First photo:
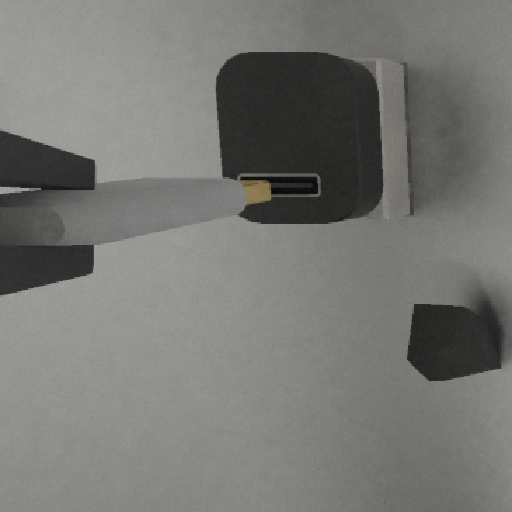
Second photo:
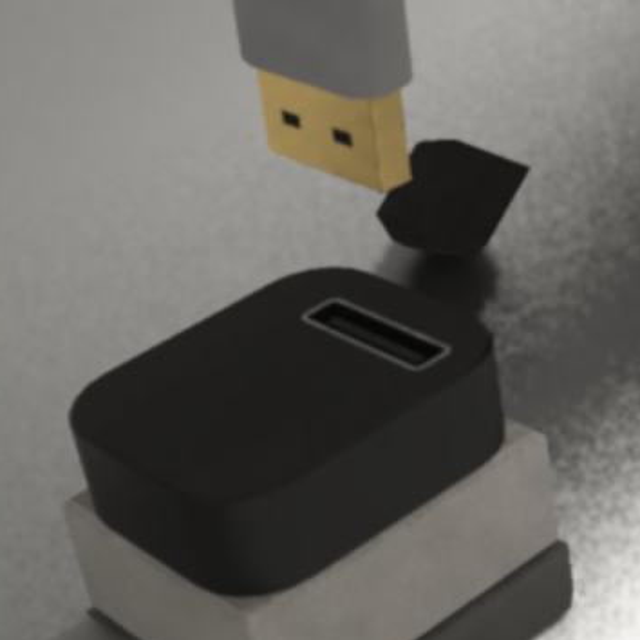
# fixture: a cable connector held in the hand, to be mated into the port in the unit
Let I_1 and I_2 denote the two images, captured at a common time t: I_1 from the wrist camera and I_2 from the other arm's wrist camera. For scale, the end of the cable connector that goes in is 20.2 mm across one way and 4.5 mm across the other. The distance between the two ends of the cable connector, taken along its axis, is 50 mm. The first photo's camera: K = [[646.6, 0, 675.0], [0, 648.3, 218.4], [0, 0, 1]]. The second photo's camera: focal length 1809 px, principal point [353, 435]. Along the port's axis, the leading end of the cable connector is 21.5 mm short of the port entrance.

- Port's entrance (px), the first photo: [279, 185]
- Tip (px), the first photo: [227, 190]
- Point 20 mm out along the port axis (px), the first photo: [227, 190]
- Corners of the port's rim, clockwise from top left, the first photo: [239, 176], [317, 176], [318, 194], [241, 194]
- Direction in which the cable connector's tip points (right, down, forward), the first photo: [0.00, -0.15, 0.99]
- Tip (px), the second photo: [338, 165]
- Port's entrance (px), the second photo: [374, 333]
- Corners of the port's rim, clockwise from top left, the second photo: [304, 317], [334, 300], [448, 350], [417, 368]
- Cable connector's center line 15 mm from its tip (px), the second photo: [320, 36]
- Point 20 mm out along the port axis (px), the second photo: [346, 179]
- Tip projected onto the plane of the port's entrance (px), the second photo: [368, 330]
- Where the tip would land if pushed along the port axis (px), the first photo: [283, 185]
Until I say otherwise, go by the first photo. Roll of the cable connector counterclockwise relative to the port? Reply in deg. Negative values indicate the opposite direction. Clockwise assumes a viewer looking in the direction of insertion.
0
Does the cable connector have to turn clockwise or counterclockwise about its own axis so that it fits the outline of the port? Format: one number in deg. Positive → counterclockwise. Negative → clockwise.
0
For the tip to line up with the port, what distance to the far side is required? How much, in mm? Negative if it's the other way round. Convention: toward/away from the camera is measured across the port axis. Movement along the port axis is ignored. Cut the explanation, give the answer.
1.0
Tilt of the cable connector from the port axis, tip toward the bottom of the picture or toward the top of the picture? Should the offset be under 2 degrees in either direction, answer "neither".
Up
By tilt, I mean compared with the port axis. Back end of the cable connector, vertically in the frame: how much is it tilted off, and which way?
3°, down
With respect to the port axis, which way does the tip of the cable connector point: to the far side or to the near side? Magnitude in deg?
Near side, 1 degree
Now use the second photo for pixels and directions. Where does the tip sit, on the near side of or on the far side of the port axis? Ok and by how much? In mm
Far side, 0.8 mm
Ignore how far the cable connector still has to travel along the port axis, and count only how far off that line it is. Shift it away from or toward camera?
Toward
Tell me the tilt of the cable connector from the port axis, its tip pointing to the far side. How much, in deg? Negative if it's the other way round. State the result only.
-1
